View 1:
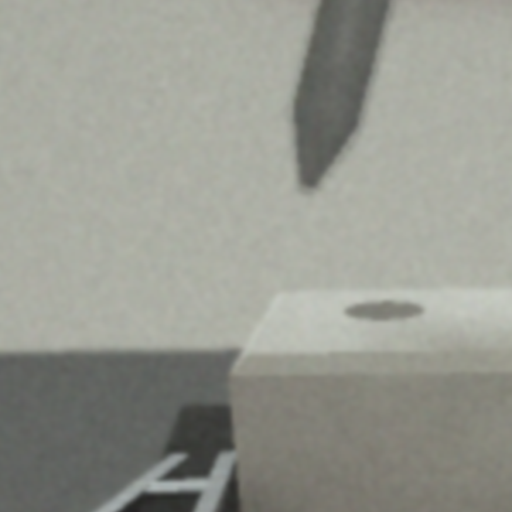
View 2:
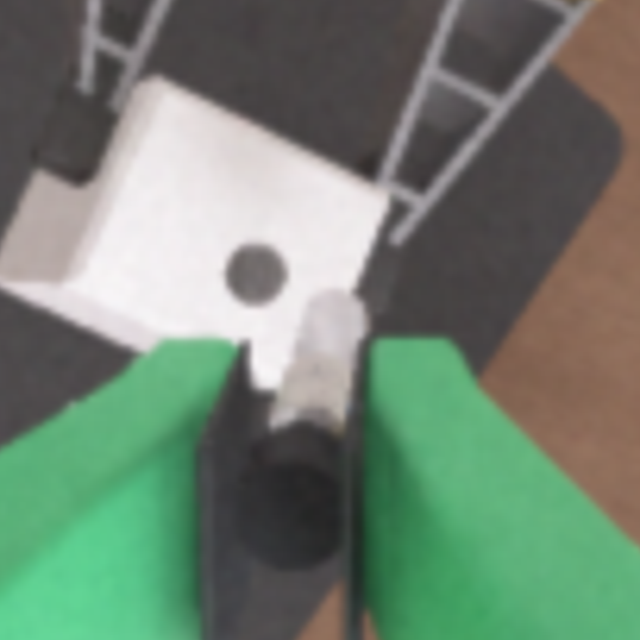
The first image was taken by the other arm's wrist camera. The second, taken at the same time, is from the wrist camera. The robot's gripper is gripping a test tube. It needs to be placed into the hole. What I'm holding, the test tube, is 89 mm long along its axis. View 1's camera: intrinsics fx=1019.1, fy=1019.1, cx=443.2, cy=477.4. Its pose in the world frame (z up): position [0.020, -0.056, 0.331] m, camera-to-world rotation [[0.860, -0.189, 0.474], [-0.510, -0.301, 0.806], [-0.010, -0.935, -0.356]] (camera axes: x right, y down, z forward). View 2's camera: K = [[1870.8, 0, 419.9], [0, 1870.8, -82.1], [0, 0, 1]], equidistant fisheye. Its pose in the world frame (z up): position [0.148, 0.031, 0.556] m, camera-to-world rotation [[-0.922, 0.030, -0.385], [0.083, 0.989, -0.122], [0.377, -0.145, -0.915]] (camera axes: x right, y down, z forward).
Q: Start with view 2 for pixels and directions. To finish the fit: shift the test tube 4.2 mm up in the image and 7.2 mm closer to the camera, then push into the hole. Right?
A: Not yet. Swing the test tube's rear end 12 degrees up in the image and 23 degrees farther from the camera, pivoting on its leading end. Then make that move, and guide it straight in.
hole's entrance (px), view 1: [384, 310]
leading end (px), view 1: [305, 192]
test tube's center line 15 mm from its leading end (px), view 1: [340, 58]
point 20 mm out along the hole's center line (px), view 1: [378, 124]
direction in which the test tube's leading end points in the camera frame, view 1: [-0.26, 0.96, 0.04]
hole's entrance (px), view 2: [256, 274]
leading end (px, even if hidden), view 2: [336, 308]
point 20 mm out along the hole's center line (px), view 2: [303, 275]
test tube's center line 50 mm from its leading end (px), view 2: [315, 404]
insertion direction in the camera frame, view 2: [-0.39, 0.17, 0.90]
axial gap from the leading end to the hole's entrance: 12.9 mm
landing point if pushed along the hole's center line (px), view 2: [304, 306]
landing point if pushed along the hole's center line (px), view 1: [312, 308]
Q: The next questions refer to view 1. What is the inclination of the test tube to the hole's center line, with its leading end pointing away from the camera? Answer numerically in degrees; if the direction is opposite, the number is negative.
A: -19
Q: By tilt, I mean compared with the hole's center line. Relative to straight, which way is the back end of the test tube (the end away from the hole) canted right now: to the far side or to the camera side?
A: Far side
